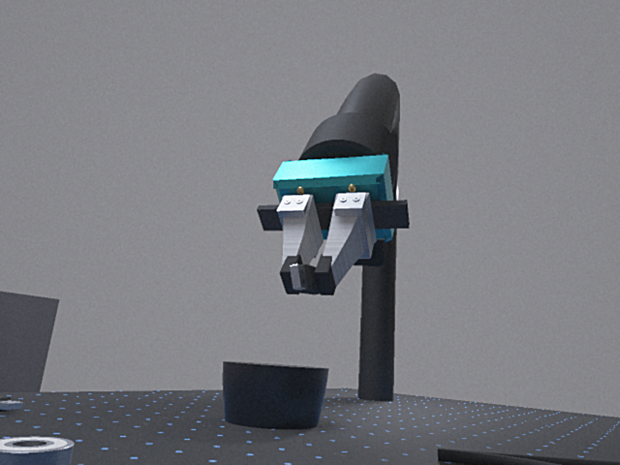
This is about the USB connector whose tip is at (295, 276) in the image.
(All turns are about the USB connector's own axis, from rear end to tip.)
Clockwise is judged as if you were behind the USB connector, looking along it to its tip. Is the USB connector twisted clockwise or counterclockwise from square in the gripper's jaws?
clockwise
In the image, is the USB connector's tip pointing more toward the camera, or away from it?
toward
